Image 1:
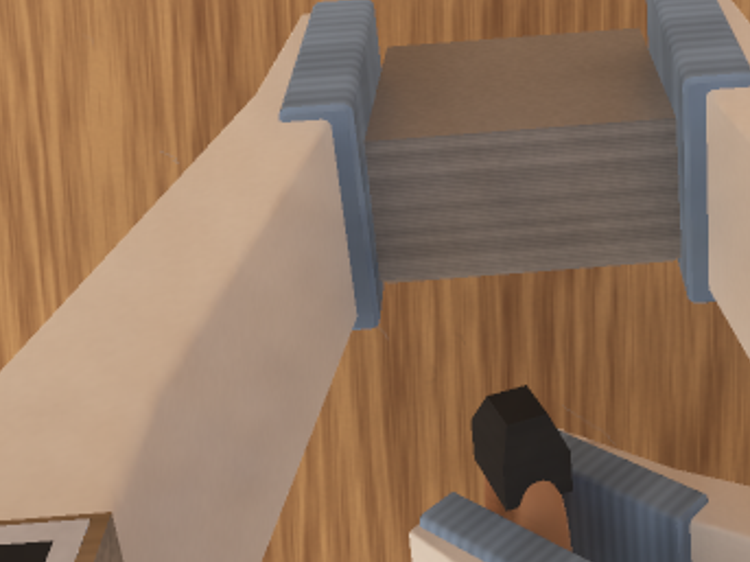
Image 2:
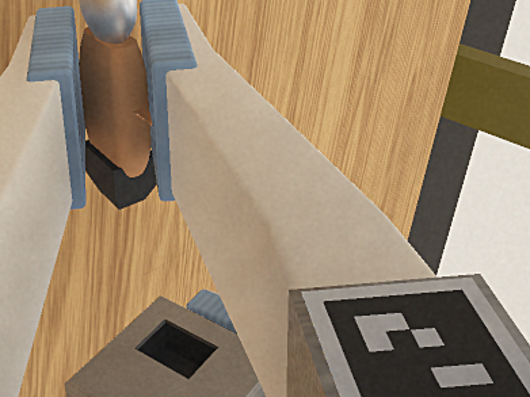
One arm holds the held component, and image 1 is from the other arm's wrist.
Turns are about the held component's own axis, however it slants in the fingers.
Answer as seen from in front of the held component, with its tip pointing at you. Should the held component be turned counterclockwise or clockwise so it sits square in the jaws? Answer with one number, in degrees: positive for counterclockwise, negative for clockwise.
28
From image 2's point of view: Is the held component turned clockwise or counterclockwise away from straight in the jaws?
counterclockwise
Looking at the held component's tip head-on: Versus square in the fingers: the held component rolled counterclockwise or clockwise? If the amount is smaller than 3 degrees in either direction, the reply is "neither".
clockwise
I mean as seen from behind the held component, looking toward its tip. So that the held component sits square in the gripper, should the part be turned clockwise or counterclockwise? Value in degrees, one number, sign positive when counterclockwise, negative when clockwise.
-28
